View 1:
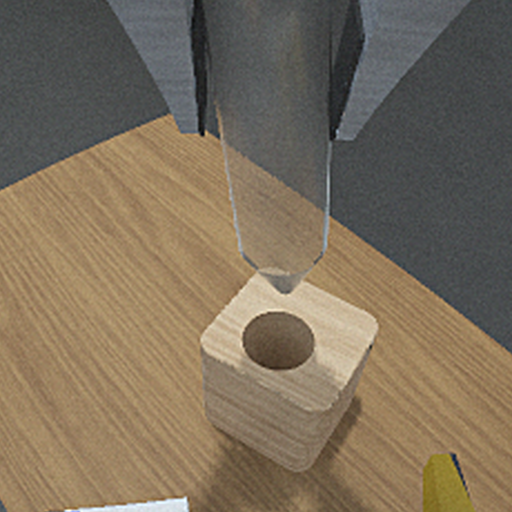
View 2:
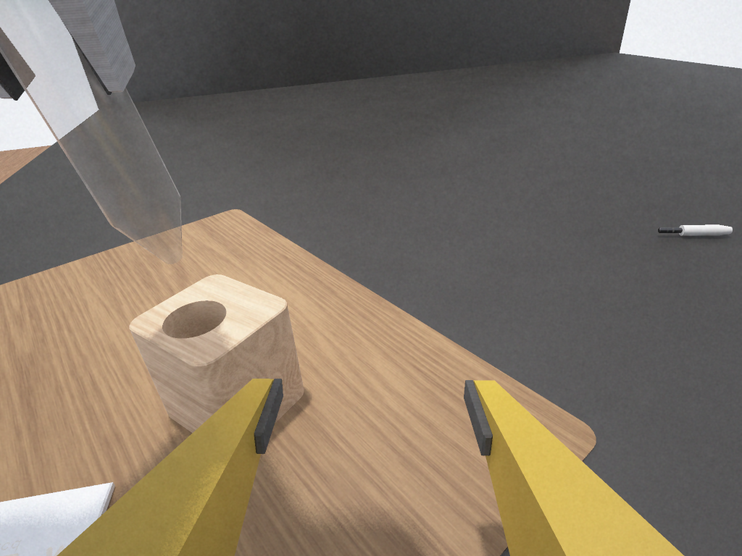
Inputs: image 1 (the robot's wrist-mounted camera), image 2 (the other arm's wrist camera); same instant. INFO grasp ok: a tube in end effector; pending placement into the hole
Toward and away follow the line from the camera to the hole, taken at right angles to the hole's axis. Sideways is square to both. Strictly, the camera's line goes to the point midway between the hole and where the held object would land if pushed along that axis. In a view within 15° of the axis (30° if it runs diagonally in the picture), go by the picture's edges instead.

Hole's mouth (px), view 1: (278, 339)
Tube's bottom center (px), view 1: (285, 286)
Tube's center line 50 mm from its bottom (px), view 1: (276, 147)
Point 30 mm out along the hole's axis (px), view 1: (287, 275)
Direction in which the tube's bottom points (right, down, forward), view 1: [0.09, 0.58, 0.81]
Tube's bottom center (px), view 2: (174, 259)
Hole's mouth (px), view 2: (194, 318)
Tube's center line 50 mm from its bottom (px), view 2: (92, 115)
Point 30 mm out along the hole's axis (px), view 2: (171, 248)
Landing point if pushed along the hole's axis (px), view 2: (194, 318)
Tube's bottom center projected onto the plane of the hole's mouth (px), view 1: (278, 340)
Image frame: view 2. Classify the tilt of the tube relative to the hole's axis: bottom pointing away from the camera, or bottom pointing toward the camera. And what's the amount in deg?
Away, 1.3 degrees
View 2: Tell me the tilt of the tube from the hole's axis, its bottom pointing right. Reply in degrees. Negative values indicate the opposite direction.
9.0
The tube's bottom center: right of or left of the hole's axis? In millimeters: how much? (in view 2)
Left, 0.1 mm
